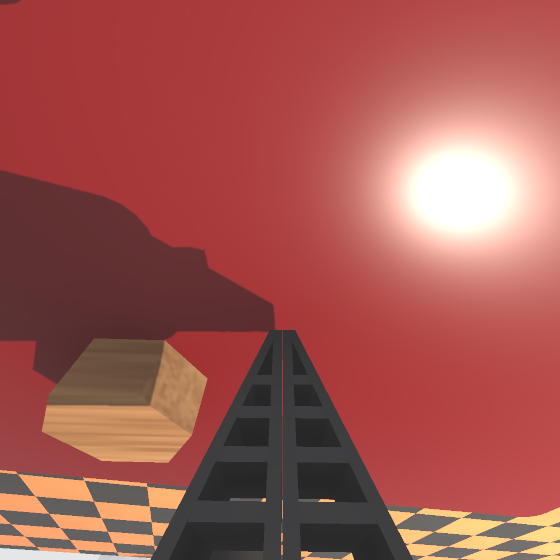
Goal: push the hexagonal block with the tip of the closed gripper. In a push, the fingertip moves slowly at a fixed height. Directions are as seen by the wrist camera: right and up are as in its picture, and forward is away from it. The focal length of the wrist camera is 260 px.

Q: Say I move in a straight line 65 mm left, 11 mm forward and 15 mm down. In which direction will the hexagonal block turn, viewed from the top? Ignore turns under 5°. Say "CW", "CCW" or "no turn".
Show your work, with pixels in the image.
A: The push goes from [282, 343] to [111, 374].
In the image, it goes mostly left.
The center of mass is at [132, 402]. Projected to the push's height, it's at [134, 398].
The push's line passes above the center of mass.
Pushing left, above the center of mass, turns it counterclockwise.
Answer: CCW

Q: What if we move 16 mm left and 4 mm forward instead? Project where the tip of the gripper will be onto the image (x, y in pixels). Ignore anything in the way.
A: [238, 340]
